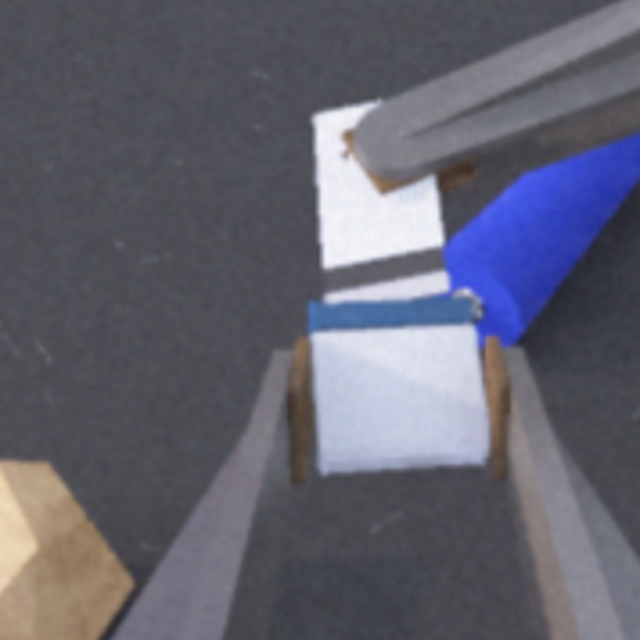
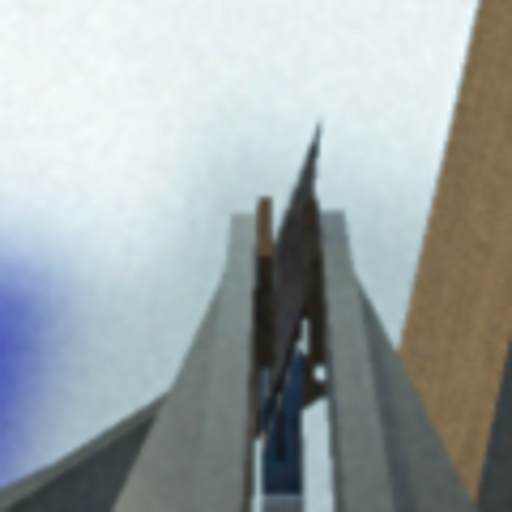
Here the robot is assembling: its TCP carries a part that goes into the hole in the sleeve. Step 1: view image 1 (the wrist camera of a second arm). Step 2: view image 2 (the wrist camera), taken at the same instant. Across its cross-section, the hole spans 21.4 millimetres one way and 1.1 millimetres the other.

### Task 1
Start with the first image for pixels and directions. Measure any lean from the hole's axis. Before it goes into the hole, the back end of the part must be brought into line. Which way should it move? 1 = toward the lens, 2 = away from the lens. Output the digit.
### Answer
1
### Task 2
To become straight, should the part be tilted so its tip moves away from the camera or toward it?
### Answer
It should be tilted so its tip moves away from the camera.
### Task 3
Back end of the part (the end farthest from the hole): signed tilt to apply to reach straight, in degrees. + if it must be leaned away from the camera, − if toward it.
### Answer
-3°
